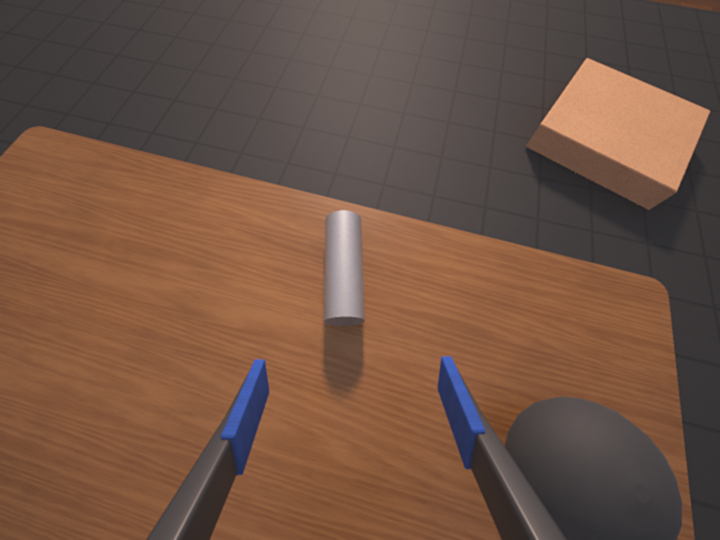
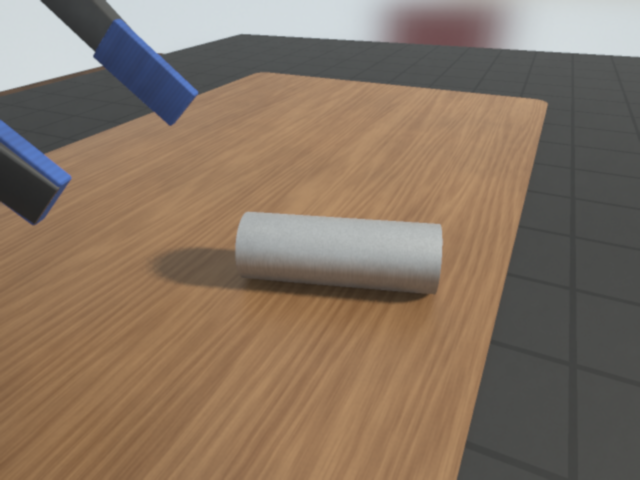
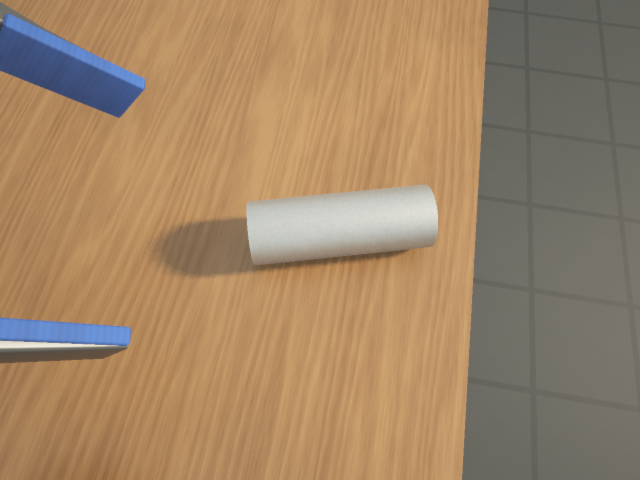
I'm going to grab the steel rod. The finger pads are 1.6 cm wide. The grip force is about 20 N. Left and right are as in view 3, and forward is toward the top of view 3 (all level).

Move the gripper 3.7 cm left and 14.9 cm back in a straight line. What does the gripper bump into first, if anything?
The ball
